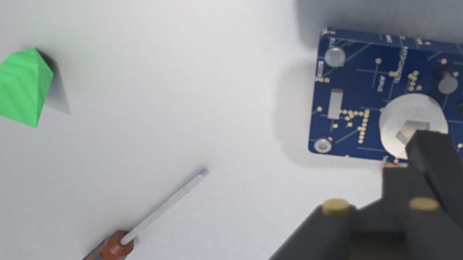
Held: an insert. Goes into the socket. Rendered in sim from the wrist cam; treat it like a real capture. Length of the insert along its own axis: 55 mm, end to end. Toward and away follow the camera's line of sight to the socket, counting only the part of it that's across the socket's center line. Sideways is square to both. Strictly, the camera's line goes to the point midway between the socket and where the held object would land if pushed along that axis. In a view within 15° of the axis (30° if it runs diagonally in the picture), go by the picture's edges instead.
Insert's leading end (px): (424, 143)
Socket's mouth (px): (414, 134)
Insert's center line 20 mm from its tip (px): (439, 186)
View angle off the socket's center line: 38°
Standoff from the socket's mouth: 10.2 mm
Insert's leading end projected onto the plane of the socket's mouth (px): (418, 123)

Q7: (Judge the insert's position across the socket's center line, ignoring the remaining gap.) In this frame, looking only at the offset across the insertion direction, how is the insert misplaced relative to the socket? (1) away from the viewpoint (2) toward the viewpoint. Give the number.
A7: 2

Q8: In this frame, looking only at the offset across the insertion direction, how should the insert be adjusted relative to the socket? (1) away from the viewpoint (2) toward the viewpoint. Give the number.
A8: 1

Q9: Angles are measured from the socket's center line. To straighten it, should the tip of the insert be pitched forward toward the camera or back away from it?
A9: The tip should be pitched forward toward the camera.

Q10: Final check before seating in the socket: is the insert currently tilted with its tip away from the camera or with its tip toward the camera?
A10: It is tilted with its tip 5° away from the camera.

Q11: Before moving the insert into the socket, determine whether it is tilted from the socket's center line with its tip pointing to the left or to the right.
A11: Left

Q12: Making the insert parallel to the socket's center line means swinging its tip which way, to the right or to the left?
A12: Right
